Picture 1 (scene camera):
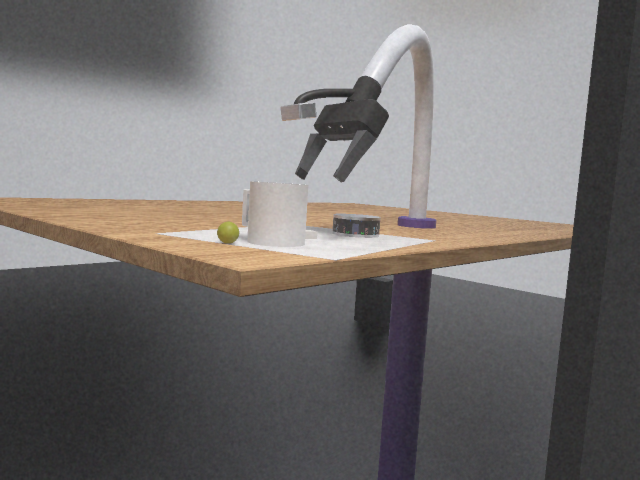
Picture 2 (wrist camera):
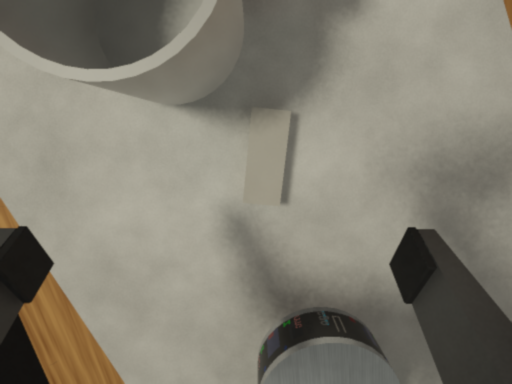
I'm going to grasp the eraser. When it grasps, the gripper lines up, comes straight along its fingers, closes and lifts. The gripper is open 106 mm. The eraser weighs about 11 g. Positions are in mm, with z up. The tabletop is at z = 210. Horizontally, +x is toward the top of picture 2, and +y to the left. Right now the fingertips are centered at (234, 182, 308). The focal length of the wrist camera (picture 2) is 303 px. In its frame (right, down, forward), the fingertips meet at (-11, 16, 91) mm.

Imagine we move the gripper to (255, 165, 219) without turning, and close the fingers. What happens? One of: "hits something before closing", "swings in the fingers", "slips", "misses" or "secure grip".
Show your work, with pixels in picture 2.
Open fingertips: (172, 152) and (358, 153)
Their height above the table: 9 mm
Way in: clear.
The fingers overlap it by 8 mm from their tips.
Width at the pads: 22 mm
Once gripped, the pads press on it head-on.
Weight: about 11 g
Center of mass: (265, 157)
The pads can hold that.
Answer: secure grip

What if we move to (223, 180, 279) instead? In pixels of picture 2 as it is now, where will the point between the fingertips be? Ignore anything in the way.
(234, 243)

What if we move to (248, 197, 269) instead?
(192, 177)

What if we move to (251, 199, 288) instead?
(176, 178)

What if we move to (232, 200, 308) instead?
(160, 249)
